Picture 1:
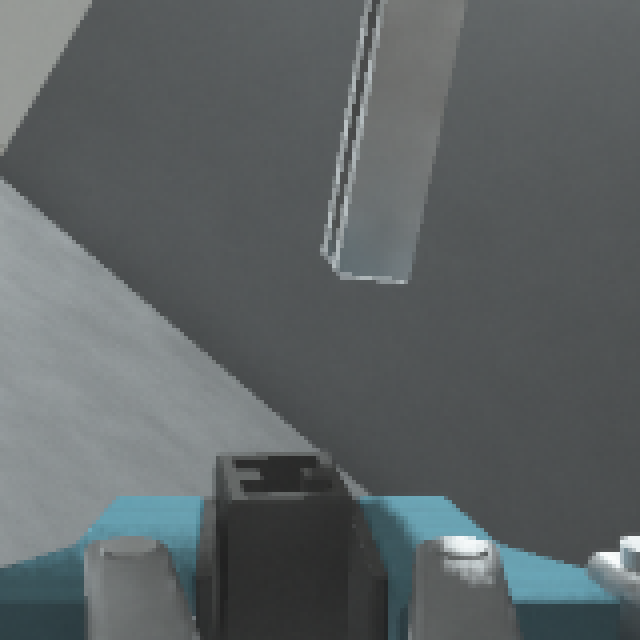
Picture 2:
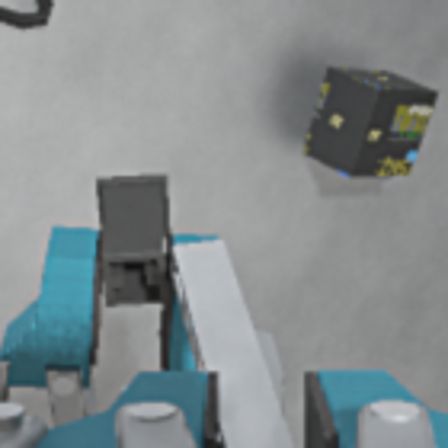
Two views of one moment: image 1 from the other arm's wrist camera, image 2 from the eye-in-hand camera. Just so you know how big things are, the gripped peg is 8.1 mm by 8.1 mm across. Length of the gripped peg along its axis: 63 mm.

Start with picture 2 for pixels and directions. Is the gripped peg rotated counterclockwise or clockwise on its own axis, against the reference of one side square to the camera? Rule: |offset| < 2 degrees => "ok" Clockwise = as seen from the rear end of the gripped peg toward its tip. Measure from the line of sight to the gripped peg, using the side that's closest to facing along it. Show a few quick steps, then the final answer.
Across its tip, its midline runs from (176, 263) to (218, 257)
Square to the camera, that would run from (177, 266) to (218, 254)
So it's rolled about 12° clockwise
Answer: clockwise

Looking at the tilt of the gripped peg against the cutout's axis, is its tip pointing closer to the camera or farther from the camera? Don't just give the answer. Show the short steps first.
If it were straight, the gripped peg would be seen about 34° from end-on
It's seen about 39° from end-on
Its rear end leans 39 - 34 = 5° farther from the camera, so its tip points closer to the camera
Answer: closer

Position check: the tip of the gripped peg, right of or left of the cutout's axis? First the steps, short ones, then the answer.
Tip at (197, 260), cutout at (135, 280)
Gap along the axis ≈ 17.3 mm
Pushed straight in, it lands at (191, 207)
Its miss has a component of 60.8 px right
Scale that way ≈ 5.43 px/mm
Offset = 60.8 / 5.43 = 11.2 mm
Answer: right

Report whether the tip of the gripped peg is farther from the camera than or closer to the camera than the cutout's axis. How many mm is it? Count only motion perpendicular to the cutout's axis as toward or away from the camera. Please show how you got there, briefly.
Picture 2: tip at (197, 260), cutout at (135, 280)
Picture 1: tip at (363, 270), cutout at (281, 473)
Let g be the gap along the axis, d the offset away from picture 2's camera, and s the offset to the right in picture 2
s ≈ 11.2 mm
In picture 2 it looks -3.1 mm out along the axis: 0.57 g + 0.82 d - 0.05 s = -3.1
In picture 1 it looks 22.7 mm out along the axis: 0.92 g - 0.39 d + 0.07 s = 22.7
Solving: g = 17.4 mm, d = -15.2 mm
Answer: closer, 15.2 mm

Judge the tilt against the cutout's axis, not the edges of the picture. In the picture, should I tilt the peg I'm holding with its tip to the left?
No

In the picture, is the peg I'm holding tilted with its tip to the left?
Yes
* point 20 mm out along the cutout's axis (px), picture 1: (288, 279)
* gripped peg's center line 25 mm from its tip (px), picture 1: (407, 37)
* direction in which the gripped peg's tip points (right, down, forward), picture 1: [-0.14, 0.92, 0.35]
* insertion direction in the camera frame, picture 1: [-0.02, 0.95, 0.30]
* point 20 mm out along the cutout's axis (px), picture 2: (136, 348)
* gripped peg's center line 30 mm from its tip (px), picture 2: (237, 394)
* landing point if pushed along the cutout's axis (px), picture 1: (355, 417)

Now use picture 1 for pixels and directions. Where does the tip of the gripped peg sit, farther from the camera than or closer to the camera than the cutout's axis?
farther

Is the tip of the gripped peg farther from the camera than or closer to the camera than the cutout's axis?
farther
